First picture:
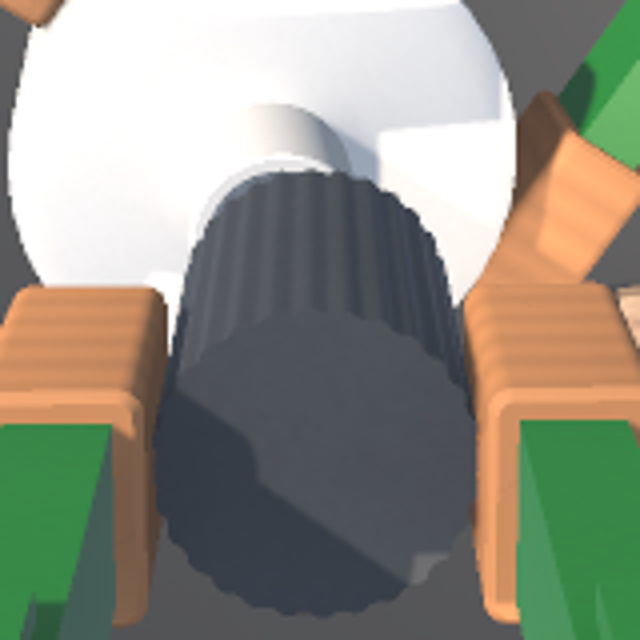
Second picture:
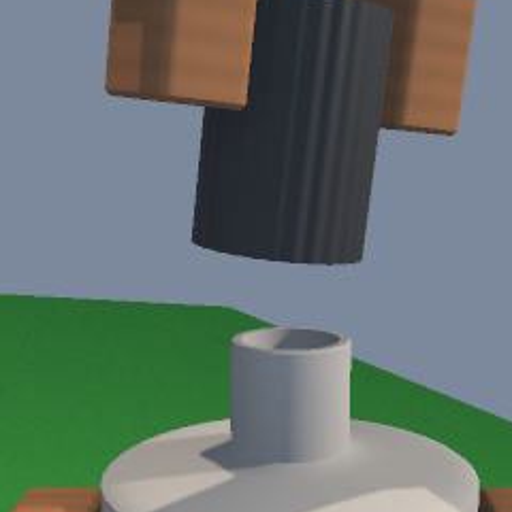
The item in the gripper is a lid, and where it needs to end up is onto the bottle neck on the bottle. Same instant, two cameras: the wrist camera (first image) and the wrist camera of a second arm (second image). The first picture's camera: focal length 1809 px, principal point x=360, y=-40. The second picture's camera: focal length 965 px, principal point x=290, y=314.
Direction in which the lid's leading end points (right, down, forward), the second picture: [-0.11, 0.97, 0.19]
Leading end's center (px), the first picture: x=315, y=296
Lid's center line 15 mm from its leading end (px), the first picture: x=316, y=395
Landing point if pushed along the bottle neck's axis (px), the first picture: x=303, y=239

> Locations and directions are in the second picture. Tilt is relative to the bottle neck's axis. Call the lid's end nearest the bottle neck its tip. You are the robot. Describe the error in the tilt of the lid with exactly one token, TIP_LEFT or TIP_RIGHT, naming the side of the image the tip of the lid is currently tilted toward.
TIP_LEFT

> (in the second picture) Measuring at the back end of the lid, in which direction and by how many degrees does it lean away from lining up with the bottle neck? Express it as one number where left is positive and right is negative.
-6.4°
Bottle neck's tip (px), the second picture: x=290, y=338
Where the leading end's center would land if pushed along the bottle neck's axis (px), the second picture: x=276, y=340
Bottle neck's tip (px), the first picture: x=280, y=239
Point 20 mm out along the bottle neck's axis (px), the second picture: x=290, y=139
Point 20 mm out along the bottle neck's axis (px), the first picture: x=305, y=376

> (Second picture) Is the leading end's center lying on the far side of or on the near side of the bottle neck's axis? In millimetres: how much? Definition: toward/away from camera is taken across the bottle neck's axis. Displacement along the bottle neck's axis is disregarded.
0.9 mm to the near side
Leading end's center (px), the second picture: x=276, y=249
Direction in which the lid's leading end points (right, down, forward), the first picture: [-0.02, -0.18, 0.98]
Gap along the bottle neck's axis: 9.3 mm

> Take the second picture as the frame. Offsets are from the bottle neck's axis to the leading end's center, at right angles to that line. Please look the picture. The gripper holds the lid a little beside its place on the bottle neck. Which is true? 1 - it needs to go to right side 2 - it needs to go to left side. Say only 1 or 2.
1
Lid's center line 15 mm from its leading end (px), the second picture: x=294, y=95

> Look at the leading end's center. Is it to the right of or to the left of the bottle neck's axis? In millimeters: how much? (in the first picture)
1.6 mm right

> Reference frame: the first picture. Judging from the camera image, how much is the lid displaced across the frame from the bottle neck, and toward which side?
1.6 mm toward the right
